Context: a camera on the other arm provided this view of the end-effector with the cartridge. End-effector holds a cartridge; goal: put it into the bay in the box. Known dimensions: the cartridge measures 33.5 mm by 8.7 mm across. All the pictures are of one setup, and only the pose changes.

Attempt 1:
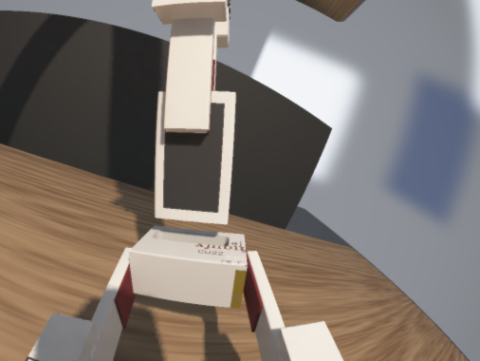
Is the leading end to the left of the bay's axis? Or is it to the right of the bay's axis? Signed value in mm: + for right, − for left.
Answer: 0
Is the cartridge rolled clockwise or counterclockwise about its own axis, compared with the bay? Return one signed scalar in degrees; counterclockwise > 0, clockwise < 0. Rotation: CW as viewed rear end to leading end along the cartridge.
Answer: 0.0
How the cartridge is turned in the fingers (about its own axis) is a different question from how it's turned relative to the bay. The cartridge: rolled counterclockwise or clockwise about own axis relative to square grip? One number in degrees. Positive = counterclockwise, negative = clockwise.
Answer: 0.0
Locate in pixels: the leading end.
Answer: x=191, y=218
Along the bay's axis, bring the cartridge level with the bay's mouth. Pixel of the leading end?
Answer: x=190, y=237
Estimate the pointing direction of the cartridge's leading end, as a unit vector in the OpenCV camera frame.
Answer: [-0.05, 0.98, 0.22]

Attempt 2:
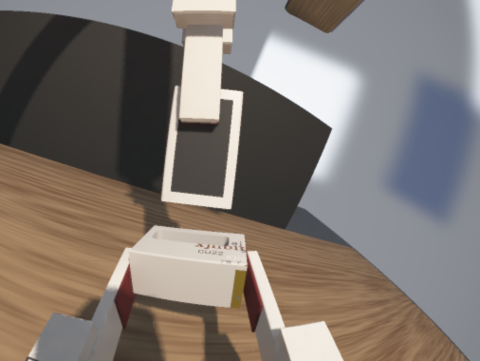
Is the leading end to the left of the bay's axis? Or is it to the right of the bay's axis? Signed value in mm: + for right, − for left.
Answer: 2
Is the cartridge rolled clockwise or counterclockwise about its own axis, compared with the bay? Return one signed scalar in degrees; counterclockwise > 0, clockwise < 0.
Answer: 3.6
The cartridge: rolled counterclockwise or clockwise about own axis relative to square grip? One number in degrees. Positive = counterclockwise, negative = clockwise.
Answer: 0.0
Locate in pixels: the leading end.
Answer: x=196, y=204
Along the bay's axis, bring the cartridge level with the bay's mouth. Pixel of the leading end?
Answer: x=195, y=232
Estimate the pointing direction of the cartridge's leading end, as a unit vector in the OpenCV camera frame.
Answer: [-0.11, 0.99, 0.09]

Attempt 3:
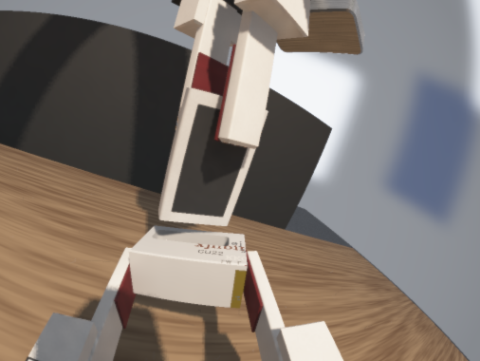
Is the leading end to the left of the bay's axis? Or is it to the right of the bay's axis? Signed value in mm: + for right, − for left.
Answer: 1
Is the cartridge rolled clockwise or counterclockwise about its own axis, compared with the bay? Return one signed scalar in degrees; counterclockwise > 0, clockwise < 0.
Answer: 23.3
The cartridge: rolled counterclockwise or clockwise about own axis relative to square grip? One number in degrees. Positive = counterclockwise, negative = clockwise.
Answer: -25.9
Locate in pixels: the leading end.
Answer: x=193, y=218
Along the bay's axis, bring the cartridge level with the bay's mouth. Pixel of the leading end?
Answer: x=192, y=235
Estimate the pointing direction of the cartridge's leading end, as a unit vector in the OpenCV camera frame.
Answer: [-0.26, 0.87, 0.43]

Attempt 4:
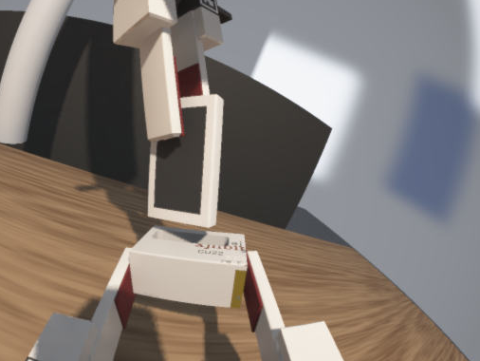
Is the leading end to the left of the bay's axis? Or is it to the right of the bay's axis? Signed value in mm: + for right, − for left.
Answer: -5
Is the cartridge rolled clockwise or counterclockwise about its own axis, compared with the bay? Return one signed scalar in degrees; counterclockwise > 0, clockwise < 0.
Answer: -17.9
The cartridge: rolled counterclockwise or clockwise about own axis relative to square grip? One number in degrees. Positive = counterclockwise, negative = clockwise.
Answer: 15.2
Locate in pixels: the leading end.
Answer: x=180, y=220
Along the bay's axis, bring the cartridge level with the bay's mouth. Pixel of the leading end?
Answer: x=179, y=236
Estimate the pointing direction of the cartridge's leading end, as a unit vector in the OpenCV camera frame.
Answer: [-0.06, 0.99, 0.11]

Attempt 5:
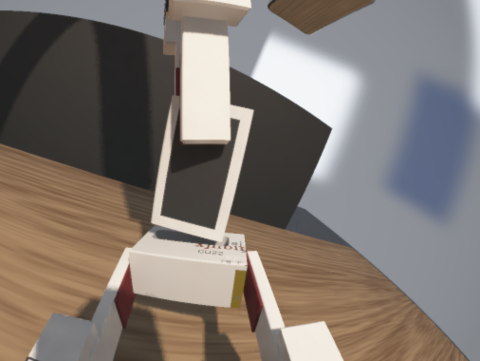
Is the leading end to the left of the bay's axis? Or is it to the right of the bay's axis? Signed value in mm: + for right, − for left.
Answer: -2
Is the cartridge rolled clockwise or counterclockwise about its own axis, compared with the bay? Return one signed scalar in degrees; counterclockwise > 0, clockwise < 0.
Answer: -1.8
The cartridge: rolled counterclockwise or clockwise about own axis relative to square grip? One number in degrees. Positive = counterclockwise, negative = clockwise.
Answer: -21.1
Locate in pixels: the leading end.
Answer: x=187, y=229
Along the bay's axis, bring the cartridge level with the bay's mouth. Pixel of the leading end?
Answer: x=187, y=239
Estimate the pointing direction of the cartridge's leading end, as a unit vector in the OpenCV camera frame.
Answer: [-0.20, 0.94, 0.27]

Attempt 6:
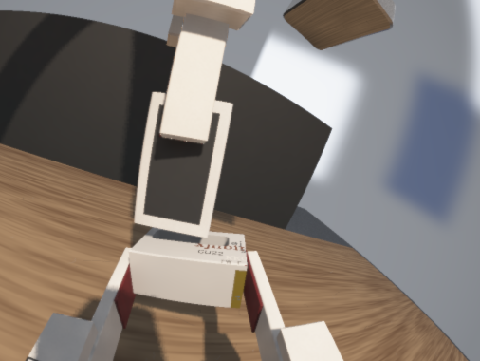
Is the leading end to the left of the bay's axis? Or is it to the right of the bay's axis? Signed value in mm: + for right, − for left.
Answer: -9
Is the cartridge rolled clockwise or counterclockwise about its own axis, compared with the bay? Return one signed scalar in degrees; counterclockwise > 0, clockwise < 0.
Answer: 4.1
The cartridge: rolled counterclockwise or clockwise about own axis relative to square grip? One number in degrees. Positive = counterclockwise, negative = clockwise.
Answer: -15.5
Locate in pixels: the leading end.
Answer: x=171, y=227
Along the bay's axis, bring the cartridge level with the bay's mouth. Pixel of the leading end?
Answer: x=171, y=240
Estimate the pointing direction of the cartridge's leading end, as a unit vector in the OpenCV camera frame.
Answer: [-0.18, 0.96, 0.21]

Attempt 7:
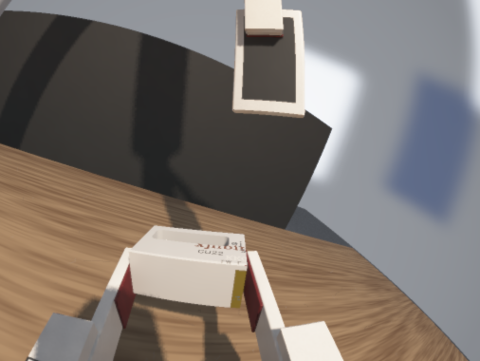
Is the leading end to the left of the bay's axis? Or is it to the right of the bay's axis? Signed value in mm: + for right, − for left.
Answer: 32
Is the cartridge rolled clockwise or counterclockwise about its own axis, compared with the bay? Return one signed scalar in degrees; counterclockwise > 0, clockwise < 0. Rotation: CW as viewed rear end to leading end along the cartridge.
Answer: -10.3
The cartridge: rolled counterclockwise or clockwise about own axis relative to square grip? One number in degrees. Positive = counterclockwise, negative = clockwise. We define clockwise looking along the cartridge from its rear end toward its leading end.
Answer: 0.0
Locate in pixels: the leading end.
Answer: x=268, y=113
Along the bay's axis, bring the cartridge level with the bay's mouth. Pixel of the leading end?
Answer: x=257, y=236
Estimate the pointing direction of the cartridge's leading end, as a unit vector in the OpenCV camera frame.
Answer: [-0.06, 0.98, 0.20]

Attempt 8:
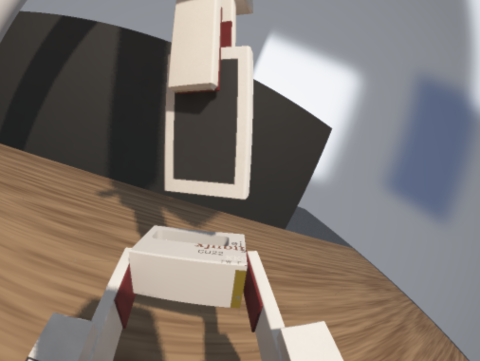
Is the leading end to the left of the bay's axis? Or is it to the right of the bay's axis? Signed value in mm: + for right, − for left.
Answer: 6
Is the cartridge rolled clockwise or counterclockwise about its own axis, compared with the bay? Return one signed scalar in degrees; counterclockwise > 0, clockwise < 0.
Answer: -12.4
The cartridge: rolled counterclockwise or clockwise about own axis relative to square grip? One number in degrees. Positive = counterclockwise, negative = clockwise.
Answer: 5.3
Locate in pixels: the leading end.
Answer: x=205, y=192
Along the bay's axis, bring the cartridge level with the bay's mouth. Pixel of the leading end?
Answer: x=202, y=248
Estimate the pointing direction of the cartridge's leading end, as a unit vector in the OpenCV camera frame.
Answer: [-0.03, 0.97, 0.22]
